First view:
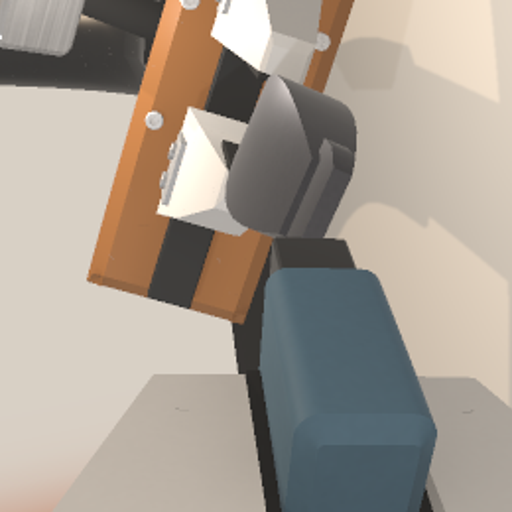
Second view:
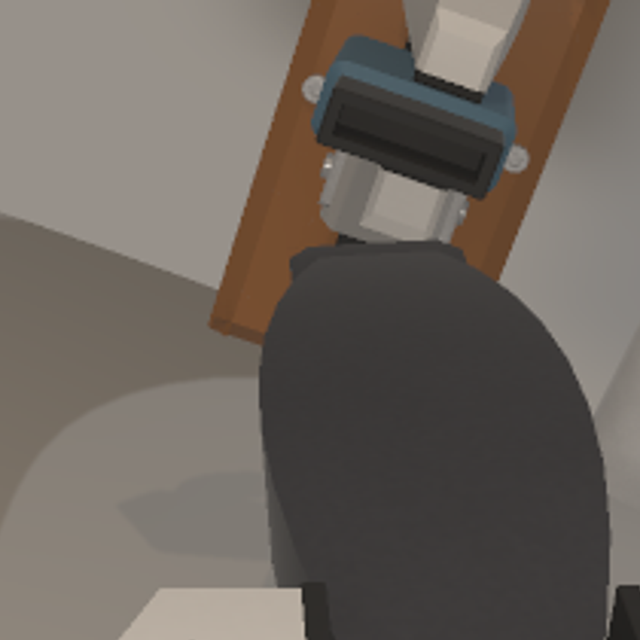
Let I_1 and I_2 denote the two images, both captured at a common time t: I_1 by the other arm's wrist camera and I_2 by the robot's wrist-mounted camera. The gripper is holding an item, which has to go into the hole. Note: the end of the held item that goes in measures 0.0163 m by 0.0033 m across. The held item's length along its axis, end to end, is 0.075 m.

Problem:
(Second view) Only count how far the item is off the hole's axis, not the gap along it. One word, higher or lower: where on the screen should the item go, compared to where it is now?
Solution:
higher
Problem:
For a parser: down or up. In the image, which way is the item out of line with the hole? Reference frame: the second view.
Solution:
down
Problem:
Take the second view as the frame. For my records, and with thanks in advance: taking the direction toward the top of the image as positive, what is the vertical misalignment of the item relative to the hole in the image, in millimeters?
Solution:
-5.5 mm
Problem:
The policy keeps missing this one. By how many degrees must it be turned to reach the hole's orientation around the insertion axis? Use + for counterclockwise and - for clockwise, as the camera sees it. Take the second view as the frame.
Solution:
-21°
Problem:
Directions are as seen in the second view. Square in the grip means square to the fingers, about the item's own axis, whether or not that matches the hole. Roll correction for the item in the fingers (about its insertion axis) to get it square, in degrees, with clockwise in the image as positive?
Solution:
5°
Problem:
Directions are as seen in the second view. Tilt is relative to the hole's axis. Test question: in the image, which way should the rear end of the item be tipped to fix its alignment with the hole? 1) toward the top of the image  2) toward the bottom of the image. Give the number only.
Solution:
1
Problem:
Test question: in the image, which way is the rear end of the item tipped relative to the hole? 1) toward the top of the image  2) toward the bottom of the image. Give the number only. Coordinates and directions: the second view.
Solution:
2
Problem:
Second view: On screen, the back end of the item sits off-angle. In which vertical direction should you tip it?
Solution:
Up
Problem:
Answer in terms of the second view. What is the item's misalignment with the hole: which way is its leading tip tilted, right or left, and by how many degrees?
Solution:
Left, 9 degrees
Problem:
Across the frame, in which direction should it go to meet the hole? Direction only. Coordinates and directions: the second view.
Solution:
right
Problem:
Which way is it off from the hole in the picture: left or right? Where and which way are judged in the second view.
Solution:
Left
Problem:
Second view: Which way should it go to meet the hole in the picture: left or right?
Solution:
Right
